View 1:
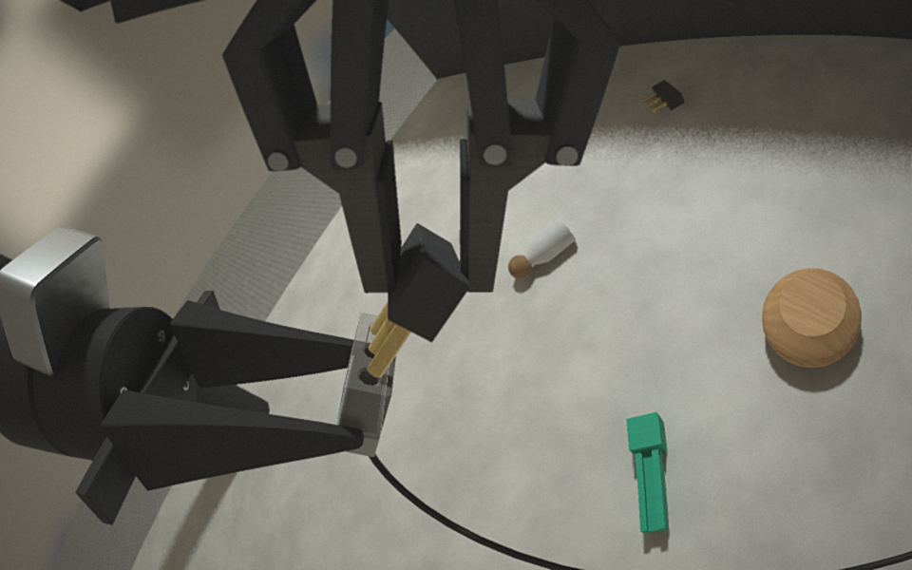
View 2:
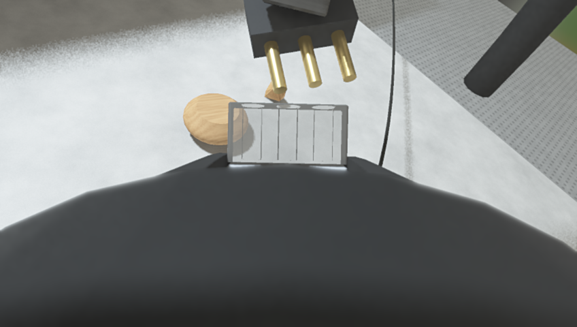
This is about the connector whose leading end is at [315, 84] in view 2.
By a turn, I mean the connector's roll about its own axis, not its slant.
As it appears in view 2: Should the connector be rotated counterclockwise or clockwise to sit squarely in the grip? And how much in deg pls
9 degrees counterclockwise
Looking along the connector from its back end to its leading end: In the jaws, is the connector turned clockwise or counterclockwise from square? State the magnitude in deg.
9 degrees counterclockwise
